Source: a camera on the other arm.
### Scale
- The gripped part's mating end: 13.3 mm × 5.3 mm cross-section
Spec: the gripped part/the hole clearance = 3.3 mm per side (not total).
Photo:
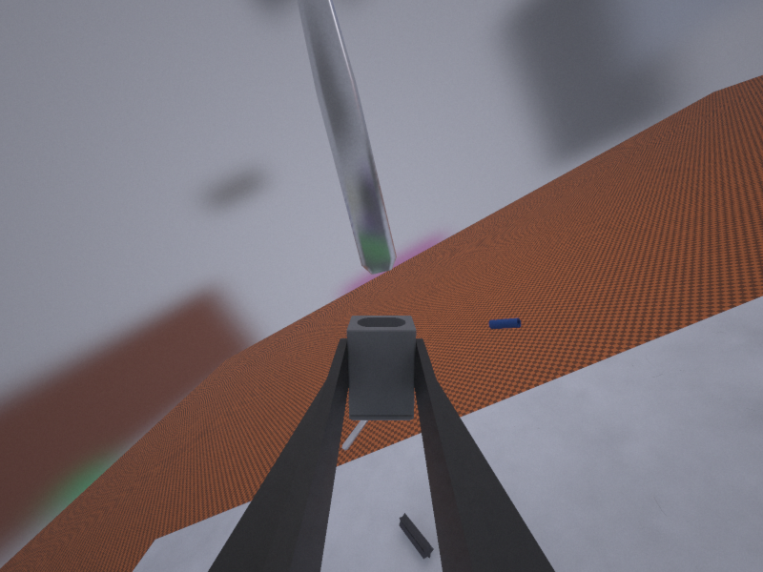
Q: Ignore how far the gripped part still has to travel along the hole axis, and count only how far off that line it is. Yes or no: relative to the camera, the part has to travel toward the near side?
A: No

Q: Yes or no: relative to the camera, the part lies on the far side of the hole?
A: No

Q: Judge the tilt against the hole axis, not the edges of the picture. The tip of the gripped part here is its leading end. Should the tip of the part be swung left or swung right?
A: It should be swung left.

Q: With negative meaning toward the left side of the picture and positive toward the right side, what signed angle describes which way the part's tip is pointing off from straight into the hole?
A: +14°
